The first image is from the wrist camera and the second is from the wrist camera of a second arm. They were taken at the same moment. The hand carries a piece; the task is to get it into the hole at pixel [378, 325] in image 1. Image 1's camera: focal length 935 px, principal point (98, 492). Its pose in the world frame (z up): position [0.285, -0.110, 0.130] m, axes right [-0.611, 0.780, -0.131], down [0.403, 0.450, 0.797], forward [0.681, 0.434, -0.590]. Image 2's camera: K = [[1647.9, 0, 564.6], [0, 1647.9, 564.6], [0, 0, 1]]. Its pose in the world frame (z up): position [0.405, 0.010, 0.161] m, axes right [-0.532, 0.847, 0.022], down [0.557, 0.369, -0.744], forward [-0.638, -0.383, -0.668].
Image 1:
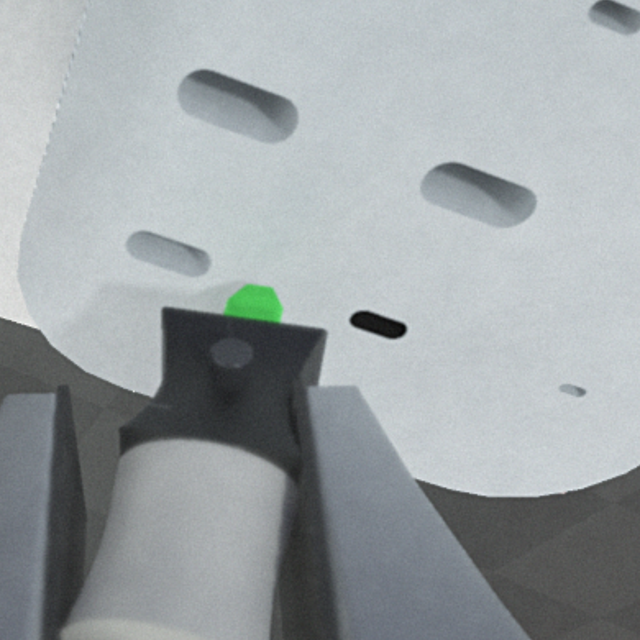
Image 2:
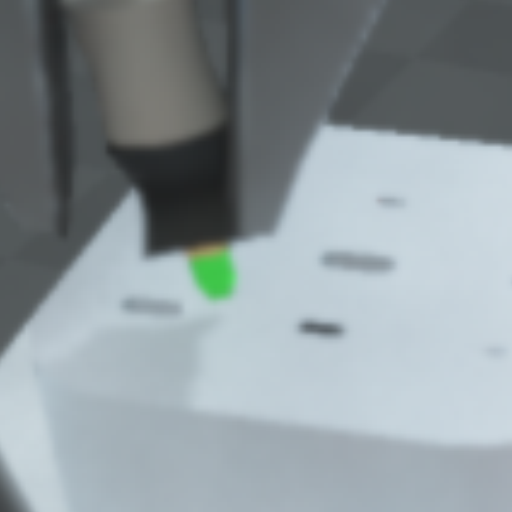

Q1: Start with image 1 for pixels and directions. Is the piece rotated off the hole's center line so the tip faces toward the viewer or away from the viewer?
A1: away
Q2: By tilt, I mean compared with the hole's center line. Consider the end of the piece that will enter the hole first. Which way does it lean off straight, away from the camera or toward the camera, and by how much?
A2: Away from the camera, 2°
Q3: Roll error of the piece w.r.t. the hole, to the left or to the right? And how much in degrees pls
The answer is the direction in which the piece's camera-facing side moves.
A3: left, 21°
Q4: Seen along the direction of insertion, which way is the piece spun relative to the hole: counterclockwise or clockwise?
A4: It's spun counterclockwise.
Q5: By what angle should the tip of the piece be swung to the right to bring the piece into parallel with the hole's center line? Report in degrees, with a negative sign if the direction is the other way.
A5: -8
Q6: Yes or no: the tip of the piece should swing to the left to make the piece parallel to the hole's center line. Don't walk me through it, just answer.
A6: yes
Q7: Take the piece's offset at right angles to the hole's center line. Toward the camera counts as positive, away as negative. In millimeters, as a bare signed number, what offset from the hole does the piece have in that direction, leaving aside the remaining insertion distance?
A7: 5
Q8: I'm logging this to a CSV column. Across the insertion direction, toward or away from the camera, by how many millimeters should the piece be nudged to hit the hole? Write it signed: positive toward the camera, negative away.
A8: -5
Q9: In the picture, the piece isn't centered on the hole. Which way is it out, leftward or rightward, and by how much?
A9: Leftward, 8 mm
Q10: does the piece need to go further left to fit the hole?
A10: no
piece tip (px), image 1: (259, 289)
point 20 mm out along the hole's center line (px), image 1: (394, 567)
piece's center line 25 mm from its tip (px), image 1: (175, 605)
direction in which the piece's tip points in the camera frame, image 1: [0.27, -0.77, 0.58]
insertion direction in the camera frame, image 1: [0.13, -0.80, 0.59]
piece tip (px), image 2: (221, 297)
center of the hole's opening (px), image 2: (321, 328)
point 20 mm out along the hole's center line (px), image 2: (302, 118)
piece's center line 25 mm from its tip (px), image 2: (139, 29)
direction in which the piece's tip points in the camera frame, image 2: [0.12, 0.73, 0.67]
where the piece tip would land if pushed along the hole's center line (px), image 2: (223, 311)
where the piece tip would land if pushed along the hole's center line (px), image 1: (259, 275)
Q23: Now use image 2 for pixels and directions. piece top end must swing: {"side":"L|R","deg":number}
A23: {"side":"R","deg":8}
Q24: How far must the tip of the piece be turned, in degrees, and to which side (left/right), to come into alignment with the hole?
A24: 8 degrees, left
